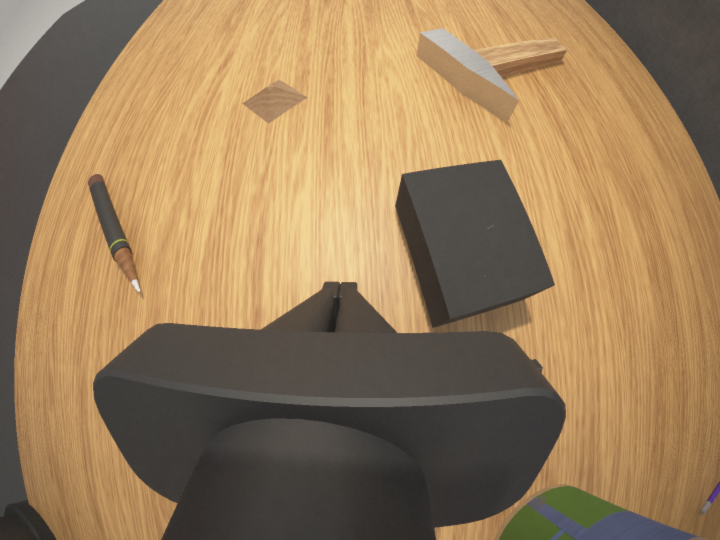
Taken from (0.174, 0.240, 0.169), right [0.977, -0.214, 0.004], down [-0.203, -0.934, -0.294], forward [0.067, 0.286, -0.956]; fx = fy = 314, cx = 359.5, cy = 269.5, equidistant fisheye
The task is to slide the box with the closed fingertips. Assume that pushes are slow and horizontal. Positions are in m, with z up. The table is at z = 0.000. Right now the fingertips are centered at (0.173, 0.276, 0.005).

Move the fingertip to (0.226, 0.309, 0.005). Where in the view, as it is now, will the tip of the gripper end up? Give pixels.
(419, 223)

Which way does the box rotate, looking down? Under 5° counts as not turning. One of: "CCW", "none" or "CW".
CW

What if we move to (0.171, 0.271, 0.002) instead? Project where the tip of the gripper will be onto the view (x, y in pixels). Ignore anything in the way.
(339, 308)

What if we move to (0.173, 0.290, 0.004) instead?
(335, 272)

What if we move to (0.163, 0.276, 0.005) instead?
(322, 300)
